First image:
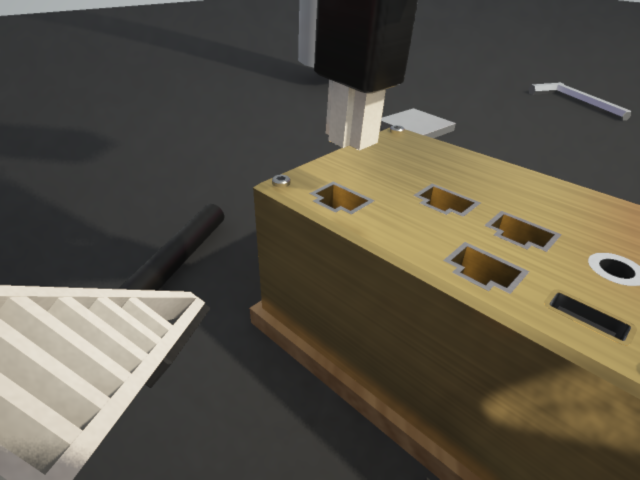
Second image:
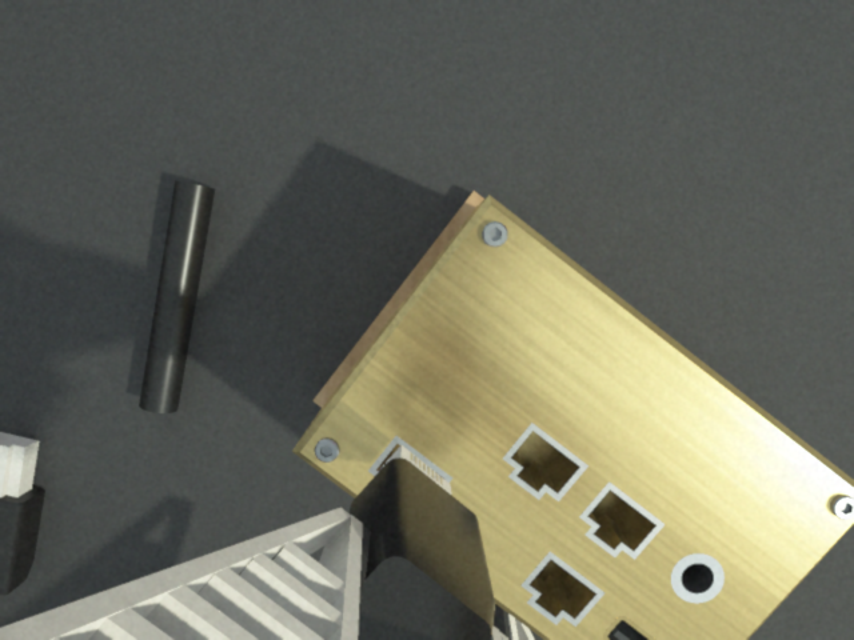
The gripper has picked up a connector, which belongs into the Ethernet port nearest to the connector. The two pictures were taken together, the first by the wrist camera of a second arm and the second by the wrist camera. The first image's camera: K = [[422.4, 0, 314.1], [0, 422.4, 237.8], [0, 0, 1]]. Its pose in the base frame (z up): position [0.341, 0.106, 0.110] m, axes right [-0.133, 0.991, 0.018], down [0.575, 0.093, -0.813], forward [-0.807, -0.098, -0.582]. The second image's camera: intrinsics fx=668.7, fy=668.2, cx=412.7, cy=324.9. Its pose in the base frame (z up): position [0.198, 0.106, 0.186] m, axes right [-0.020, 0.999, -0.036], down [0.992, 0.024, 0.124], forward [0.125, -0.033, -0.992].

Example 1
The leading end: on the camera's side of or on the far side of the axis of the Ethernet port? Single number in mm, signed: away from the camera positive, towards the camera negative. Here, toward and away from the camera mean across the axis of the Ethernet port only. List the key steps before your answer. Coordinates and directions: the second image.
The second image: leading end at (414, 477), Ethernet port at (410, 474)
The first image: leading end at (351, 138), Ethernet port at (341, 197)
Let g be the gap along the axis, d the offset away from the second image's camera, and s the offset to the right in the second image
s ≈ 0.8 mm
In the second image it looks 0.4 mm out along the axis: 0.34 g + 0.94 d - 0.01 s = 0.4
In the first image it looks 14.6 mm out along the axis: 0.87 g - 0.49 d - 0.07 s = 14.6
Solving: g = 14.2 mm, d = -4.7 mm
Answer: -4.7
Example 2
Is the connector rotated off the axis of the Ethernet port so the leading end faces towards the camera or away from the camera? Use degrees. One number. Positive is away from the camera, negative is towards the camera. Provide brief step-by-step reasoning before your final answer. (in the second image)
If it were straight, the connector would be seen about 20° from end-on
It's seen about 23° from end-on
Its tail end leans 23 - 20 = 3° away from the camera, so its leading end points towards the camera
Answer: -3
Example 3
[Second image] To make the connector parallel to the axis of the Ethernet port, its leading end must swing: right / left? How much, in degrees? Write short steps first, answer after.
Leading end at (414, 477)
30 mm back along its center line: (414, 565)
If it were straight, that would be at (406, 553)
The difference has a component of 9.1 px right
At about 7.28 px/mm, that's 9.1 / 7.28 = 1.2 mm
Its tail end leans asin(1.2 / 30) = 2° that way, so its leading end points left
Answer: right, 2 degrees
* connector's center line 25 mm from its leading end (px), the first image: (363, 30)
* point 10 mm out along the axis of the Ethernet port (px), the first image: (343, 161)
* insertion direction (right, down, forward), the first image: [-0.02, 0.81, 0.58]
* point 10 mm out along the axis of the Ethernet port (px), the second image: (408, 492)
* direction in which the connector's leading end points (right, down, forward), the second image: [0.00, -0.18, 0.98]
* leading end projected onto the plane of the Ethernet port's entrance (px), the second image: (416, 452)
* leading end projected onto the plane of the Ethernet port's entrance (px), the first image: (347, 188)
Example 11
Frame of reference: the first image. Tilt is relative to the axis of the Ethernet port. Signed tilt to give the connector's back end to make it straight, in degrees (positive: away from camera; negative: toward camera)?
+3°
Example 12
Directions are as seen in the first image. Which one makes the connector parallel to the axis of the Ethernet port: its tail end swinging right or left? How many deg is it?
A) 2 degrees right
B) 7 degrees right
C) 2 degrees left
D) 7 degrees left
C
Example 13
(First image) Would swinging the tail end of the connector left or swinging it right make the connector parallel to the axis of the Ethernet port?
left
